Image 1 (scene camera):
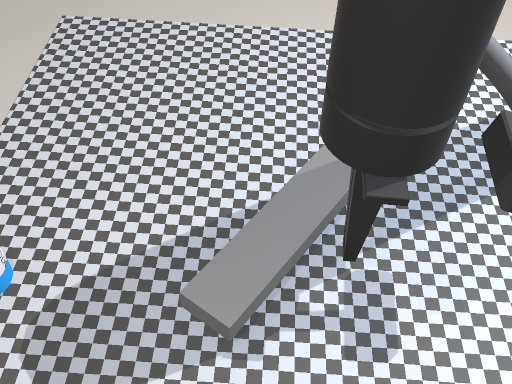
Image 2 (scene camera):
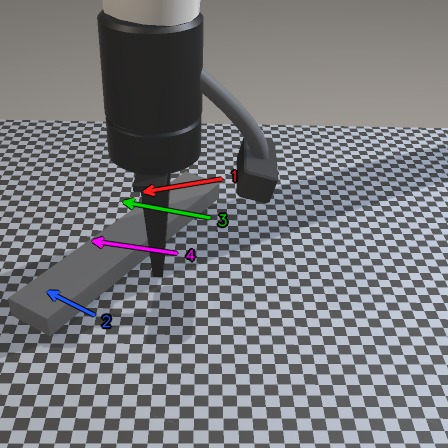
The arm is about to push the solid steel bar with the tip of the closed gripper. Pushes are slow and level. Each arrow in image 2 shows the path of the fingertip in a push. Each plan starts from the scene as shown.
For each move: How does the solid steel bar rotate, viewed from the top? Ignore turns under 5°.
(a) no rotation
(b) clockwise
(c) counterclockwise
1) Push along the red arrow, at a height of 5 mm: c
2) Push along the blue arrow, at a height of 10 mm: b
